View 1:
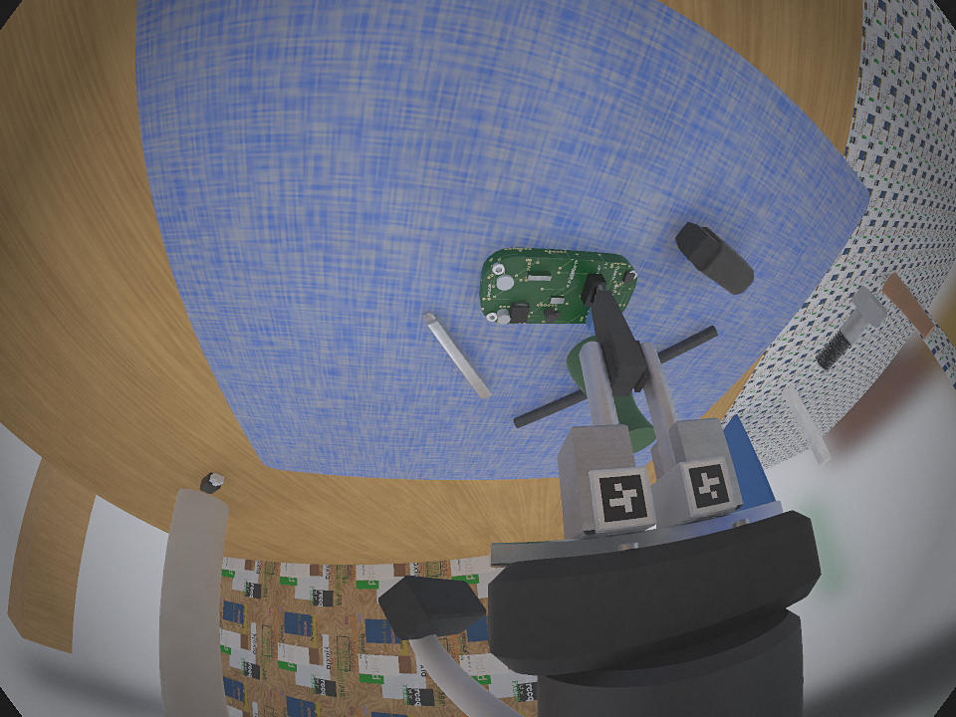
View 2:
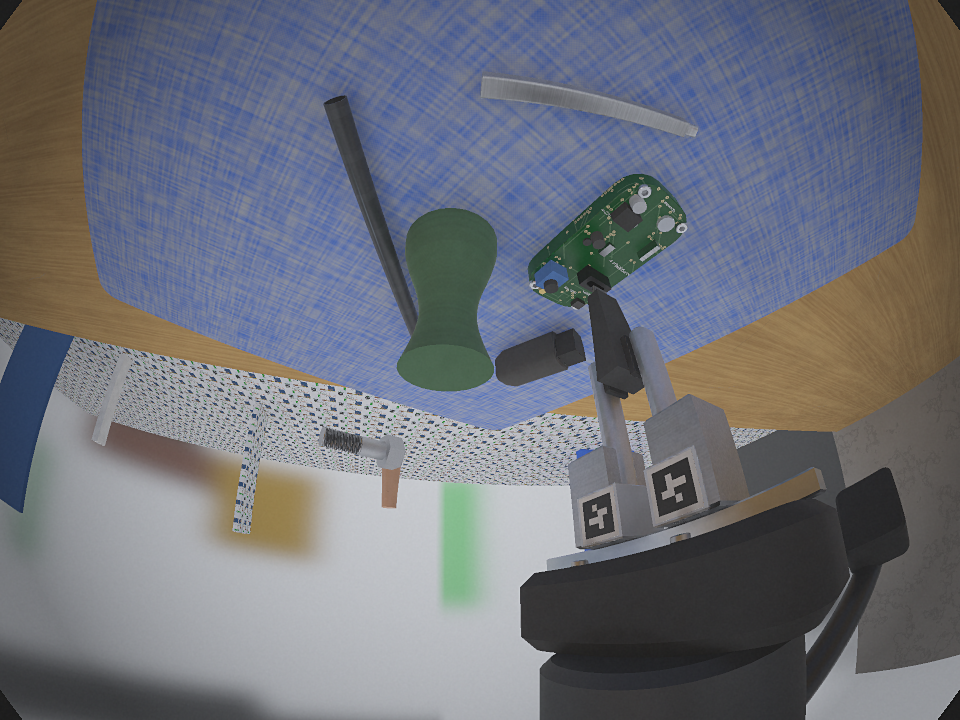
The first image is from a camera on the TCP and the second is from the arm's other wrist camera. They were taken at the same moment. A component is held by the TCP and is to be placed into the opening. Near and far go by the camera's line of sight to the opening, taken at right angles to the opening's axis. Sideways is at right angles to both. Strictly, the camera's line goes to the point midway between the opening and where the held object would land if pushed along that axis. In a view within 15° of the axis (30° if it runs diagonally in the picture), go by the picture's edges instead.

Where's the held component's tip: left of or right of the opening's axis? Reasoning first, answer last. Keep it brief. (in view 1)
Tip at (597, 291), opening at (595, 294)
Gap along the axis ≈ 0.5 mm
Pushed straight in, it lands at (597, 291)
Its miss has a component of 3.4 px right
Scale that way ≈ 2.26 px/mm
Offset = 3.4 / 2.26 = 1.5 mm
Final answer: Right
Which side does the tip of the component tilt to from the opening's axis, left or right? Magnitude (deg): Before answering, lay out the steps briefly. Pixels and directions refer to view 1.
Tip at (597, 291)
30 mm back along its center line: (614, 345)
If it were straight, that would be at (623, 341)
The difference has a component of 9.7 px left
At about 2.61 px/mm, that's 9.7 / 2.61 = 3.7 mm
Its rear end leans asin(3.7 / 30) = 7° that way, so its tip points right
Final answer: Right, 7°
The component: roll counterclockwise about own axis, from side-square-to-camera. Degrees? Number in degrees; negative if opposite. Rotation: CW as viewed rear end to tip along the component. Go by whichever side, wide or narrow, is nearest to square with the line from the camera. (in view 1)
-27
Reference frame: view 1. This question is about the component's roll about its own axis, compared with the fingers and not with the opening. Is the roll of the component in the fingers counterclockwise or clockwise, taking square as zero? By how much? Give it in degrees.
0°
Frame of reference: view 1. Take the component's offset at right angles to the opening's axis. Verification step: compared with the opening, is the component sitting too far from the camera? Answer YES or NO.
NO
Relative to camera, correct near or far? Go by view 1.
Far
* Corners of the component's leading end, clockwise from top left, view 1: (598, 284), (601, 284), (597, 298), (594, 298)
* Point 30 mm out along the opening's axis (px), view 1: (620, 345)
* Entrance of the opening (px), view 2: (595, 286)
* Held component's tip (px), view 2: (599, 289)
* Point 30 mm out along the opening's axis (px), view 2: (610, 347)
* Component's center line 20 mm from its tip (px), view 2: (610, 324)
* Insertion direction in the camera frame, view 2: [-0.01, -0.87, 0.50]
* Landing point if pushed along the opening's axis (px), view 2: (598, 289)
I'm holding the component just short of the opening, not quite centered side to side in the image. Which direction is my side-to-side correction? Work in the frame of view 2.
Leftward.
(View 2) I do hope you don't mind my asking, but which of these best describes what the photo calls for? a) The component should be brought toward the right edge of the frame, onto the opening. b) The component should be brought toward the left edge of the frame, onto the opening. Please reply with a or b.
b
